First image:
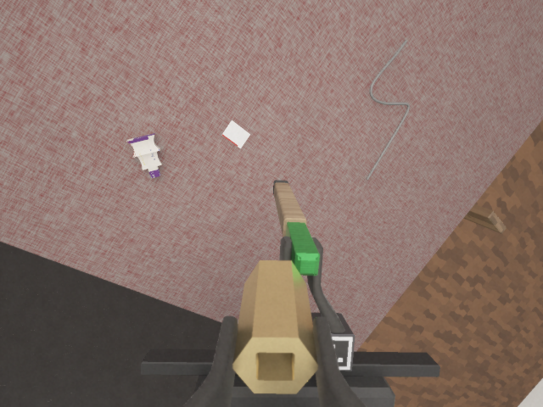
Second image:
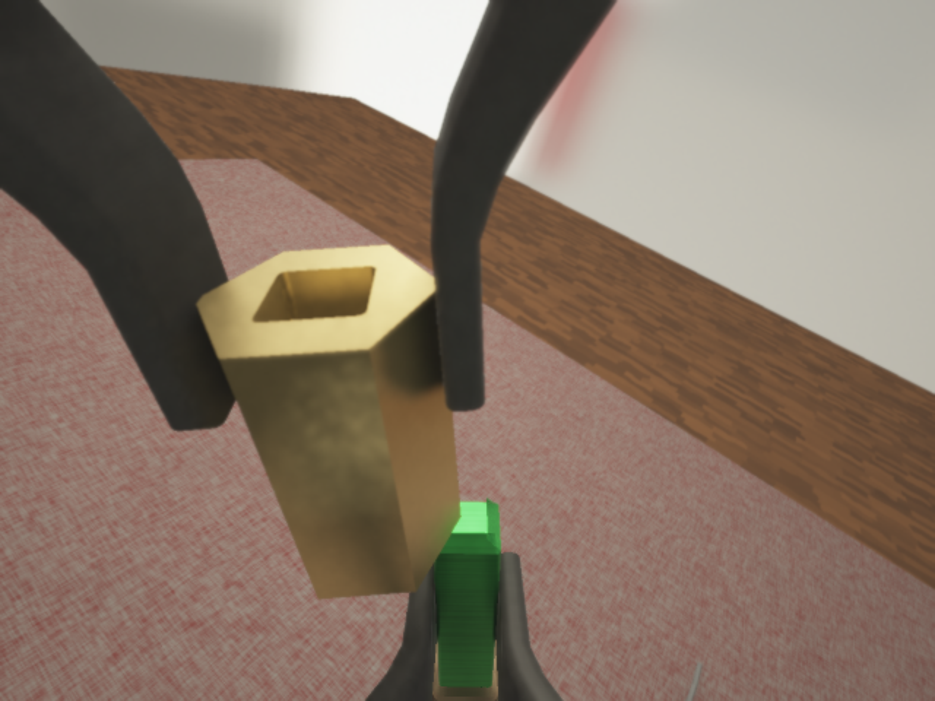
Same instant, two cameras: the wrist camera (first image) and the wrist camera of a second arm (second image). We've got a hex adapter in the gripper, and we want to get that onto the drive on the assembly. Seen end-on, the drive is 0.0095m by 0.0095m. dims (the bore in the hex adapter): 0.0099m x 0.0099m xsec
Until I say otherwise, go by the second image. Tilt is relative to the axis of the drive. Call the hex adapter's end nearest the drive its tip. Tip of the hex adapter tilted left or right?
Right

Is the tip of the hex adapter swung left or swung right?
It's swung right.

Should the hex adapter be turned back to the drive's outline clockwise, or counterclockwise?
clockwise

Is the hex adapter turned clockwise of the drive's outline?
No.

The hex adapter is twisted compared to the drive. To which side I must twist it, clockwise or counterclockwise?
Clockwise

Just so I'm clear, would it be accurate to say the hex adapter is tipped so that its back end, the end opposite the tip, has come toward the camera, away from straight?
Yes

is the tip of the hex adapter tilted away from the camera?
yes

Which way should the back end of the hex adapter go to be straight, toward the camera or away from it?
Away from the camera, by 4.8°.

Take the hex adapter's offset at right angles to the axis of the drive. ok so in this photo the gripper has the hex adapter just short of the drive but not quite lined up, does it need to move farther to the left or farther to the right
farther to the right

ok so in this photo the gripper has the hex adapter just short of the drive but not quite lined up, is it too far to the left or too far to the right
too far to the left

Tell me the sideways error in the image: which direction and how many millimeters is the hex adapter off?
Left, 12.8 mm

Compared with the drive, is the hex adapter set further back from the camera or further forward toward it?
Further forward
